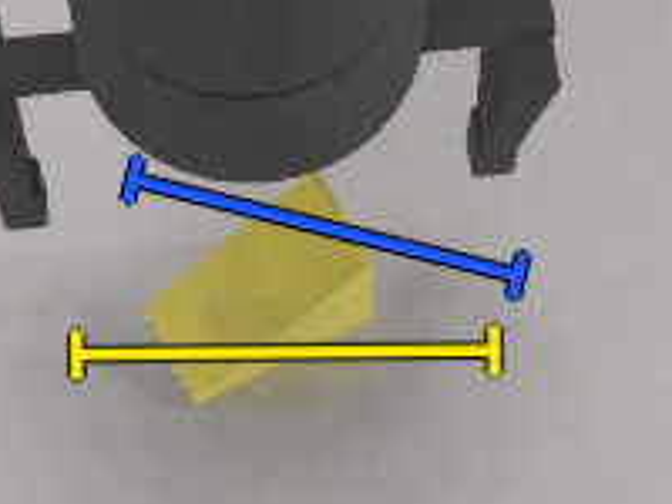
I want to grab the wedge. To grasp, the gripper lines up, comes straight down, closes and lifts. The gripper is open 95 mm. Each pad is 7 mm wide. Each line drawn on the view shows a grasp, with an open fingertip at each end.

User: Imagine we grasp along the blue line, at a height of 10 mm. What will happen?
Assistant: It slips out as the fingers close.
